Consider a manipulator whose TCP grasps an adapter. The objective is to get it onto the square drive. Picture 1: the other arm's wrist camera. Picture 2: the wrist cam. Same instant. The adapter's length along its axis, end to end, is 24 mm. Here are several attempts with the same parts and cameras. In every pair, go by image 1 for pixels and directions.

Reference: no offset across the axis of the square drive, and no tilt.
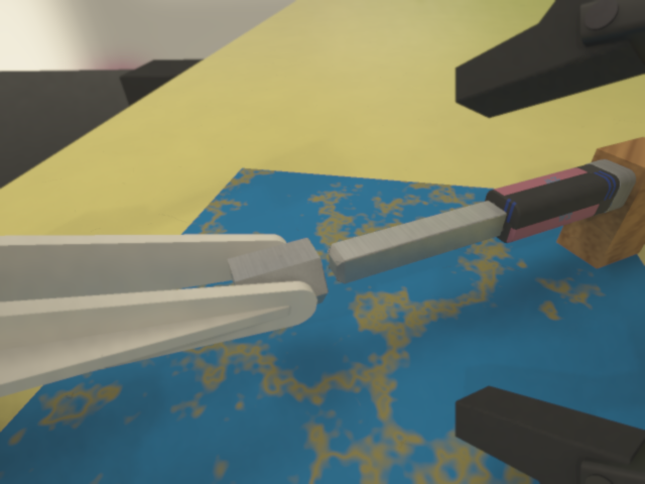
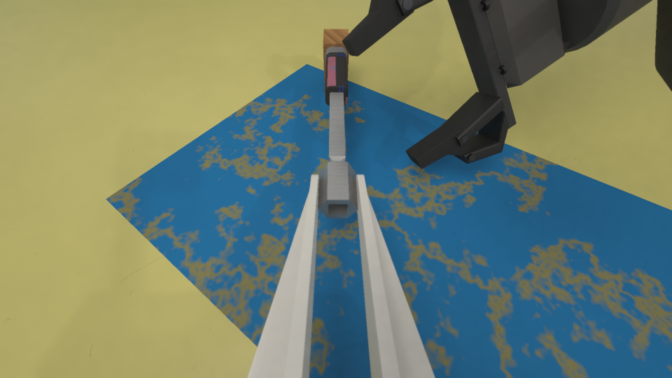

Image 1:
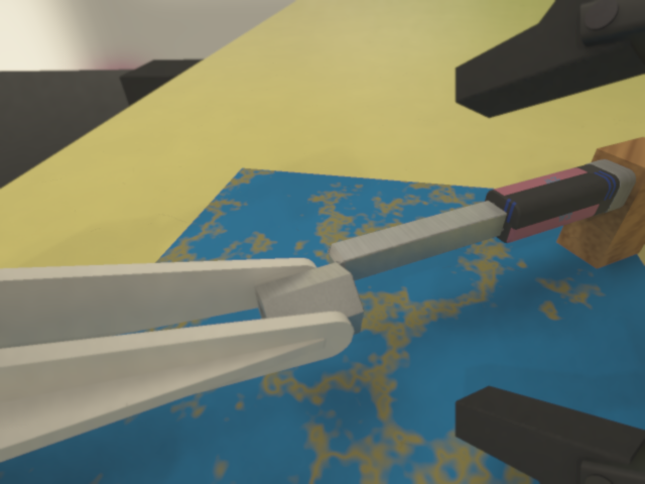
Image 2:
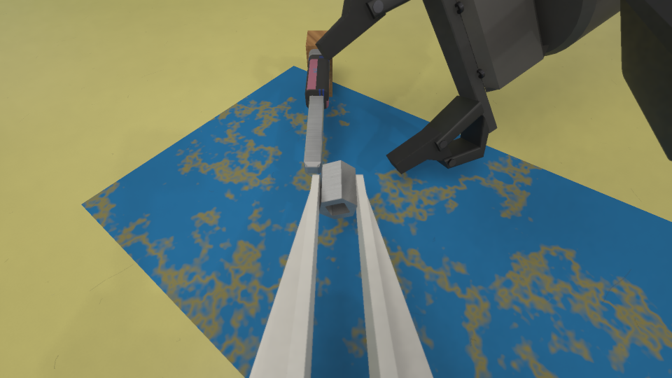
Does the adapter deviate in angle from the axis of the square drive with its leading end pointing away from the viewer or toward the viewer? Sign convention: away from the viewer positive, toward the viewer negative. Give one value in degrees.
0

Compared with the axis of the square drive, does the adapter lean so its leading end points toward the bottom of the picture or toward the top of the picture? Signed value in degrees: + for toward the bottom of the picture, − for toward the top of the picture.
0

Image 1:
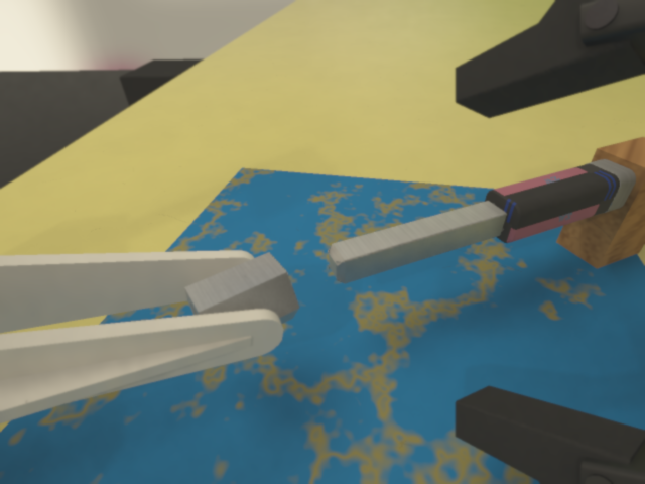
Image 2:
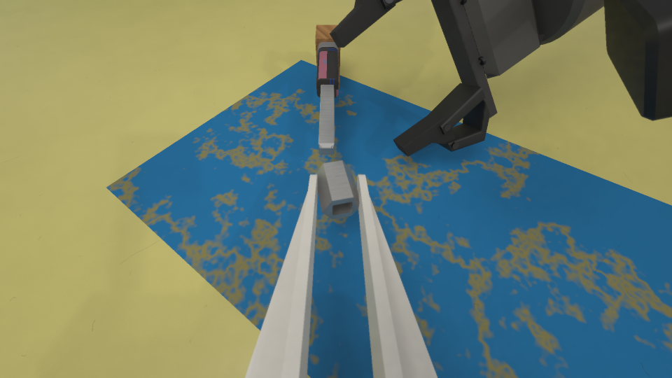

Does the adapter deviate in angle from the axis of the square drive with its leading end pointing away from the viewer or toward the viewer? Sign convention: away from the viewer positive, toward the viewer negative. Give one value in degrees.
8

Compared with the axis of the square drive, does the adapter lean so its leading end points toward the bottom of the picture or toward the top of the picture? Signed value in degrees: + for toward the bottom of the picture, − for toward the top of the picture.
-8

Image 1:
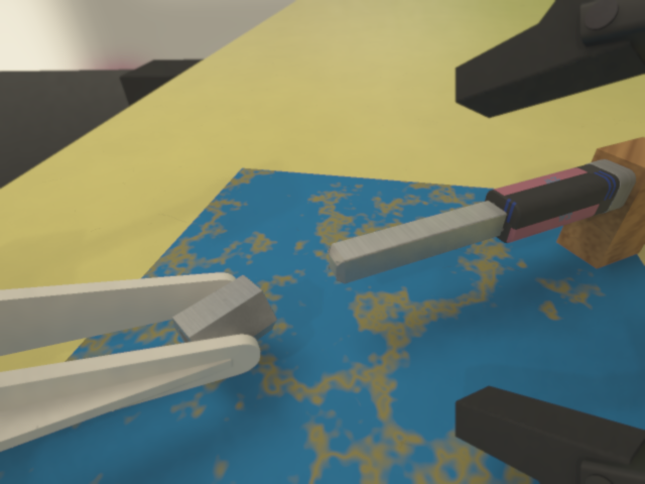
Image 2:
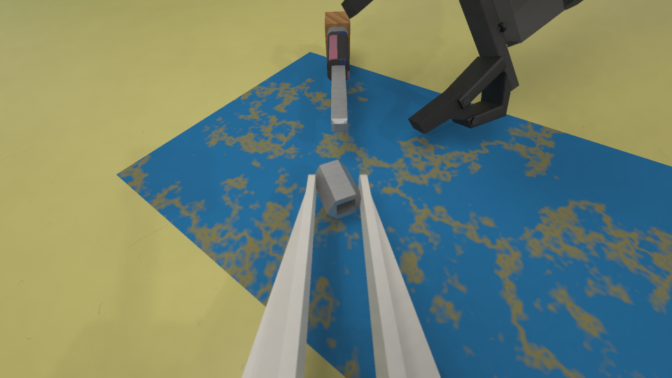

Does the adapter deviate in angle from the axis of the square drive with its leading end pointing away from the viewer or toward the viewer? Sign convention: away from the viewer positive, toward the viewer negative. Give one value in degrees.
14

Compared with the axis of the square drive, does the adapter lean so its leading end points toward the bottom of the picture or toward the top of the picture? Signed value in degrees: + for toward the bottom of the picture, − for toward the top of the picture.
-16

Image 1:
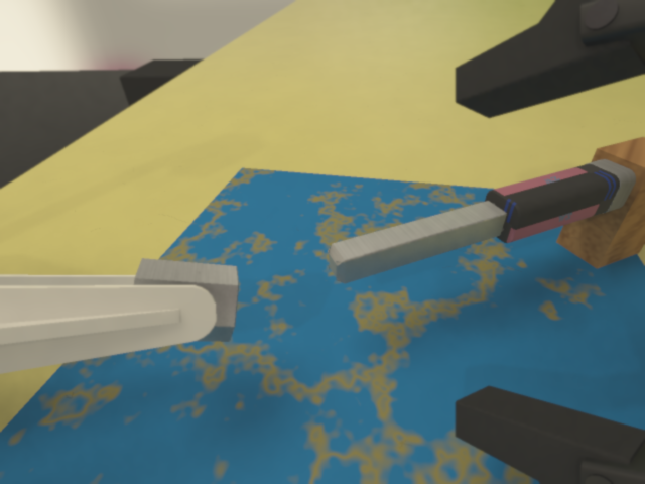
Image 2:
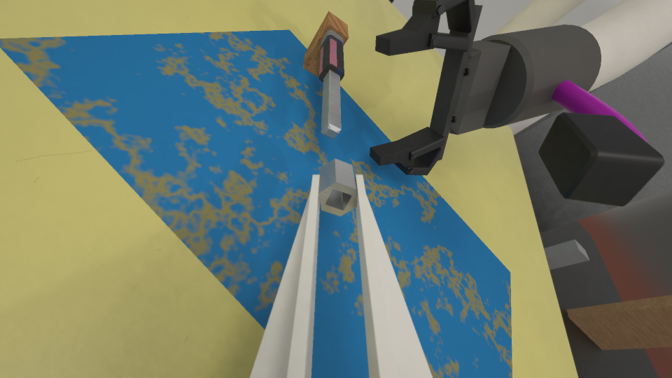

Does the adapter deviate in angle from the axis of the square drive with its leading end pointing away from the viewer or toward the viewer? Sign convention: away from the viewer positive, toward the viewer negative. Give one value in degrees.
5

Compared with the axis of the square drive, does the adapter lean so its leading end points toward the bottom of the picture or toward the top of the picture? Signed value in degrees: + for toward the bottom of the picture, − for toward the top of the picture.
20

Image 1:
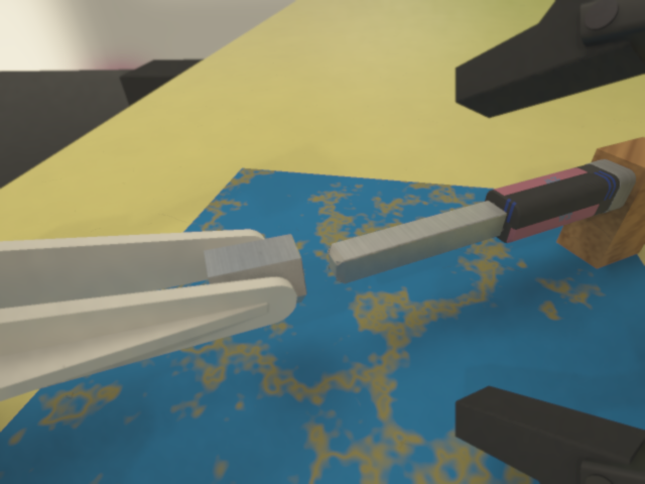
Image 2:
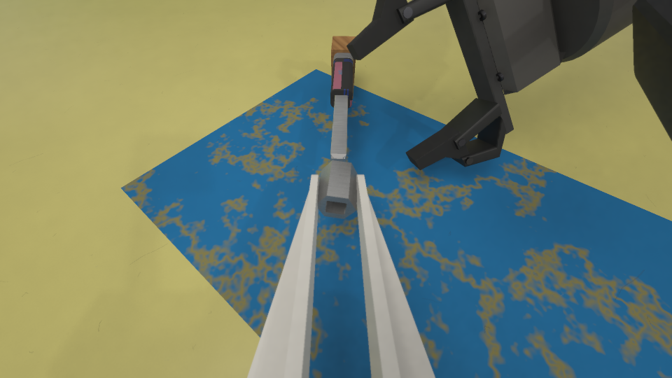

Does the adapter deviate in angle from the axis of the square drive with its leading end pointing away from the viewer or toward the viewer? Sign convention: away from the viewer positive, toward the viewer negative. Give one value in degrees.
-1

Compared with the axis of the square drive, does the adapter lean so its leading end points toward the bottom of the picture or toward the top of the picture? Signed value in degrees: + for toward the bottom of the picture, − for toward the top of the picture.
4
